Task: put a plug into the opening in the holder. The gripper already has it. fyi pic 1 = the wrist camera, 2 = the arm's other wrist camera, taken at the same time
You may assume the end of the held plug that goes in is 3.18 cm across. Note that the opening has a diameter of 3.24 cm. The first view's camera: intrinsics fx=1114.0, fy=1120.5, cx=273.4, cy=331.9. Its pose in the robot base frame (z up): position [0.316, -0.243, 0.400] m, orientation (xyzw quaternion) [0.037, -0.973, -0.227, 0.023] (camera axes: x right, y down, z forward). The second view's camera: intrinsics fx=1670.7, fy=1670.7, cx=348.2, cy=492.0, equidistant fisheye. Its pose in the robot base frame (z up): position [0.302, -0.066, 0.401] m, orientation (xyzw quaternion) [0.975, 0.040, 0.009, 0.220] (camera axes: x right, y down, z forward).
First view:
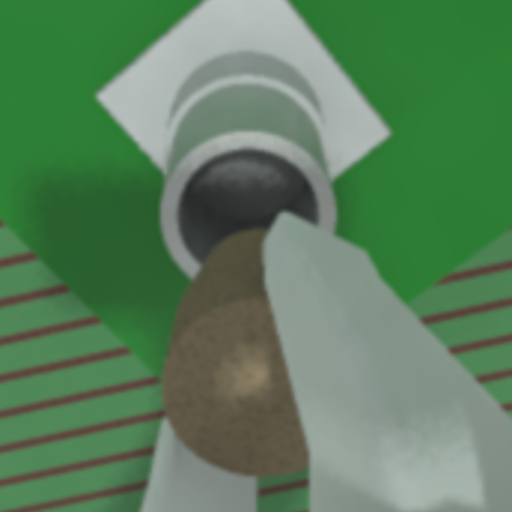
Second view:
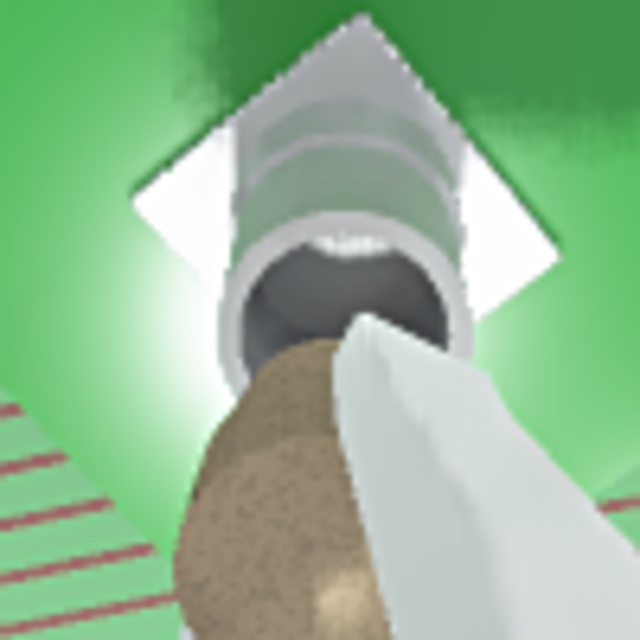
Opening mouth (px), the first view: (248, 217)
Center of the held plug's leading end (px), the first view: (259, 286)
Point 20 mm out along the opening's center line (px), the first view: (249, 251)
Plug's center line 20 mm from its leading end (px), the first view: (261, 331)
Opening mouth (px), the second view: (344, 336)
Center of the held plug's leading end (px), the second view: (329, 425)
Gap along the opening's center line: 36.4 mm
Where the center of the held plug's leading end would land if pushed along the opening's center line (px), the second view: (332, 331)
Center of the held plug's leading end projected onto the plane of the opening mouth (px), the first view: (256, 220)
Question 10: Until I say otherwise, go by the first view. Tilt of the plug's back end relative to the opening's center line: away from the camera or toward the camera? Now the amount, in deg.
0.0 degrees
